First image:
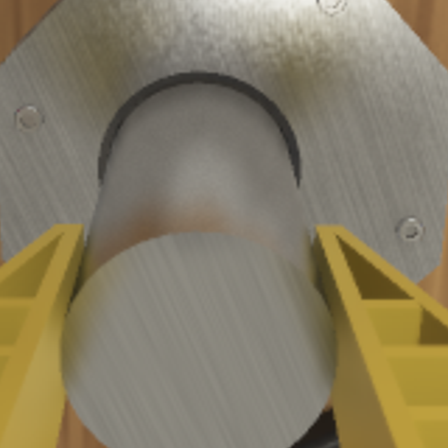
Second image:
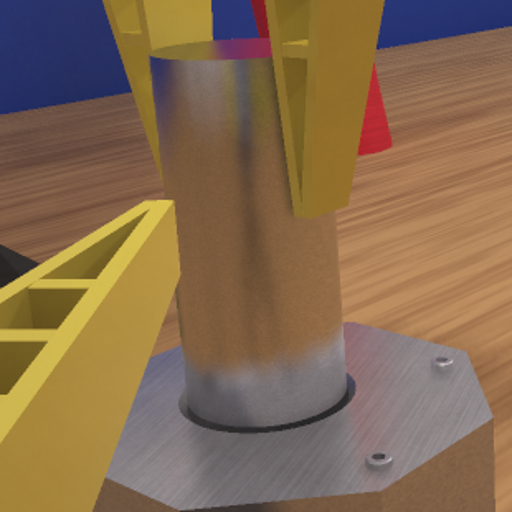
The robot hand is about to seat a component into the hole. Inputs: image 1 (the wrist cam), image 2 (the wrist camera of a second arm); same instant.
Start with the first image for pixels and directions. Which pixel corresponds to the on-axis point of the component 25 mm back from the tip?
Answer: (199, 228)
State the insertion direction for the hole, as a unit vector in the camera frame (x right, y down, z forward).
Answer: [-0.03, -0.41, 0.91]
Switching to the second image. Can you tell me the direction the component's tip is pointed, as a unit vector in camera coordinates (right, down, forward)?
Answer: [0.03, 0.95, 0.31]
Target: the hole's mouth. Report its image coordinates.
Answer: (268, 393)
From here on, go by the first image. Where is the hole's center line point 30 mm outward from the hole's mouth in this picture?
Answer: (199, 240)
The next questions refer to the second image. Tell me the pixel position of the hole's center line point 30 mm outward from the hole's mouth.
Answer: (255, 241)
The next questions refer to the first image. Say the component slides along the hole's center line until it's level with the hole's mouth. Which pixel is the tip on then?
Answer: (199, 172)
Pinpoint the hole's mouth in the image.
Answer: (199, 172)
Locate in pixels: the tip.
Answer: (199, 173)
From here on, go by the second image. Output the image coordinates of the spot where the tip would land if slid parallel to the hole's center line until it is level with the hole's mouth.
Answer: (268, 393)
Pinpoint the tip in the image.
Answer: (268, 391)
